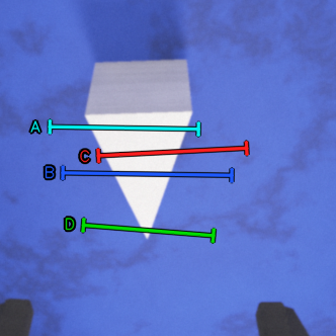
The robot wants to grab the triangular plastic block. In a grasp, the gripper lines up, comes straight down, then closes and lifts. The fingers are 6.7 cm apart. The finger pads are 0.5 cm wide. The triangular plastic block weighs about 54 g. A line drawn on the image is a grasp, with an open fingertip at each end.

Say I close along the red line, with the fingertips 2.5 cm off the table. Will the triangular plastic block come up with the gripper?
Yes.
